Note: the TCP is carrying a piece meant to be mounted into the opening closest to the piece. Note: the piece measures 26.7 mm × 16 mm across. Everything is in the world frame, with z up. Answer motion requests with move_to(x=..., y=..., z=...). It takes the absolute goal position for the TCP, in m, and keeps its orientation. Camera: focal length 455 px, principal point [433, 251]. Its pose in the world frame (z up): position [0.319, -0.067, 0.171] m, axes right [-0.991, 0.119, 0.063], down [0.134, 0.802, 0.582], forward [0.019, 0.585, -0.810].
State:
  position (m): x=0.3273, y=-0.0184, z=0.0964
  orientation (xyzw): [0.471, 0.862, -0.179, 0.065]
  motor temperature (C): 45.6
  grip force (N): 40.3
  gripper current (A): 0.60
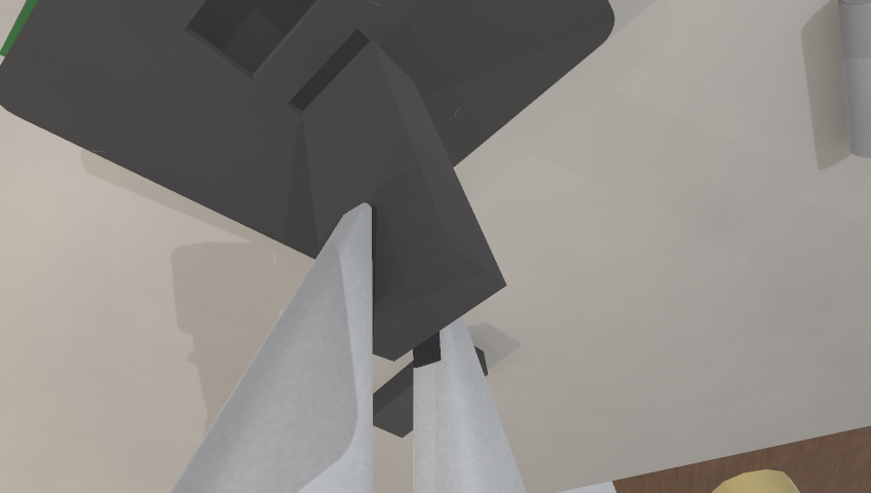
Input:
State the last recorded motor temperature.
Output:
45.6 C
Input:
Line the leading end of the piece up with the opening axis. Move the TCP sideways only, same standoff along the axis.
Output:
move_to(x=0.3301, y=-0.0163, z=0.0964)
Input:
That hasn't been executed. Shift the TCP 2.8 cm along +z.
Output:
move_to(x=0.3273, y=-0.0184, z=0.1244)
